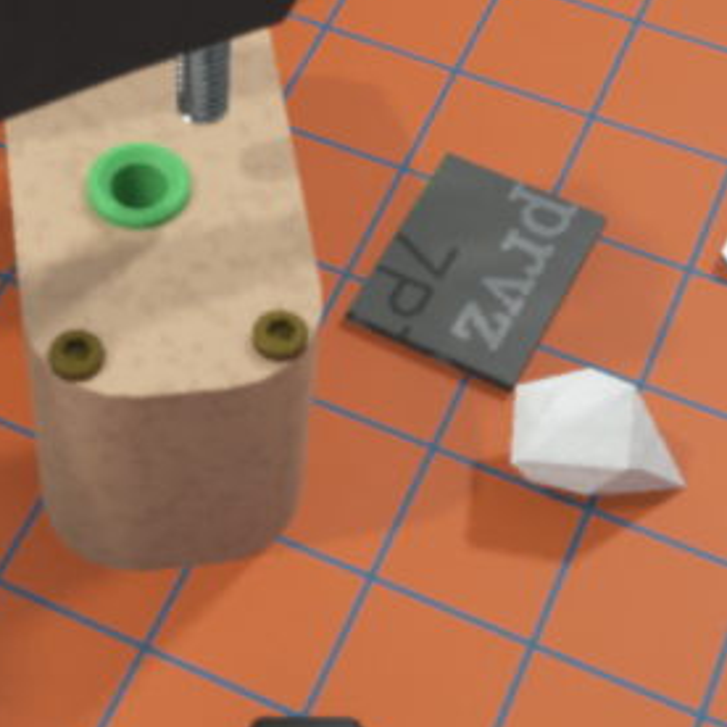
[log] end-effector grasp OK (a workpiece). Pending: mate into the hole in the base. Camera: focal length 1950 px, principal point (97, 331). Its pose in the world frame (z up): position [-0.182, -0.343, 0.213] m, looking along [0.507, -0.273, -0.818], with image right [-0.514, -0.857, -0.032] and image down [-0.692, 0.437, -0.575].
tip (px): (202, 107)
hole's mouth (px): (138, 179)
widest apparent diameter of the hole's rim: 60 px
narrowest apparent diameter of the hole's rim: 46 px
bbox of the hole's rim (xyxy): [108, 156, 168, 202]
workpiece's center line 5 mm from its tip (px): (203, 76)
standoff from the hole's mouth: 10 mm
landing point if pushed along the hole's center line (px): (201, 167)
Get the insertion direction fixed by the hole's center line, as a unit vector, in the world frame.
[0.00, 0.00, -1.00]
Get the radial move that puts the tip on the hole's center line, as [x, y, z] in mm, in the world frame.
[2.4, 7.0, 0.0]
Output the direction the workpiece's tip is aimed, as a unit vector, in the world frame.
[-0.01, 0.01, -1.00]
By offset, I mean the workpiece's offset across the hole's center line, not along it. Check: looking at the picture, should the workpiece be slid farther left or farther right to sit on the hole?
Farther left
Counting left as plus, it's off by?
-7 mm
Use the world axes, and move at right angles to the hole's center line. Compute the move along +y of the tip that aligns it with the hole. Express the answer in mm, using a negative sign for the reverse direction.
7
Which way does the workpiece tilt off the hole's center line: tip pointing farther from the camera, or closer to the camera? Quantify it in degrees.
0°
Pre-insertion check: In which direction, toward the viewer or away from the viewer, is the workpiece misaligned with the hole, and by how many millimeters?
Away from the viewer, 2 mm
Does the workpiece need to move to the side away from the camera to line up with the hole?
No
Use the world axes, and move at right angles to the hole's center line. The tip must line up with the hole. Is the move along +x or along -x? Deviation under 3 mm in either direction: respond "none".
none
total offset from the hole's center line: 7 mm
